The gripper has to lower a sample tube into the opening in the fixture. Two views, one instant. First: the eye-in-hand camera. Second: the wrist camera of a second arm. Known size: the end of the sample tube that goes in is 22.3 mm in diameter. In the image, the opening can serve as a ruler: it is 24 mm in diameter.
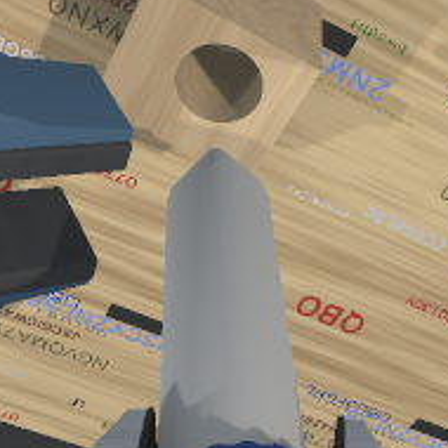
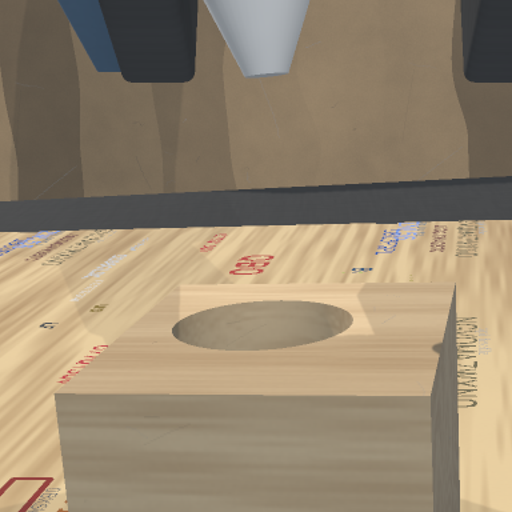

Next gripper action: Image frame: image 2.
Tilt the sample tube's tail end 2.4° to the right and 7.9° nearer to the camera, pivoting on its tip. Shift the sample tube 2.6 mm to the left and 3.5 mm nearer to the camera. Then guide it straight in.
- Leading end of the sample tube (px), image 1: [216, 158]
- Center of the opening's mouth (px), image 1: [219, 84]
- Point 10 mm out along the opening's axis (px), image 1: [214, 101]
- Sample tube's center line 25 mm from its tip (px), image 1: [219, 219]
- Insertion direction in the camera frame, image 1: [-0.01, -0.57, 0.82]
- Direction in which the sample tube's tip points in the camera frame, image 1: [-0.15, -0.56, 0.81]
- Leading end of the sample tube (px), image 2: [266, 75]
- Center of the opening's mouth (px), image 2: [262, 323]
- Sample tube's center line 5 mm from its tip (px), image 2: [262, 35]
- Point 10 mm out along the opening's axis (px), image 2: [257, 249]
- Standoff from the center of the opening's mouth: 31.9 mm
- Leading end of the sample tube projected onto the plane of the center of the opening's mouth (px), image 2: [281, 315]
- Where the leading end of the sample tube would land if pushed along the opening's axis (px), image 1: [229, 96]
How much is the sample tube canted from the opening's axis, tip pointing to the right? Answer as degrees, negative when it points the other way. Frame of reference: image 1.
-8.0
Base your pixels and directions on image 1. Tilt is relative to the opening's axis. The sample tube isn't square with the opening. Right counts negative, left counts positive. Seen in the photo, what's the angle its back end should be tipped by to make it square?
8.0°
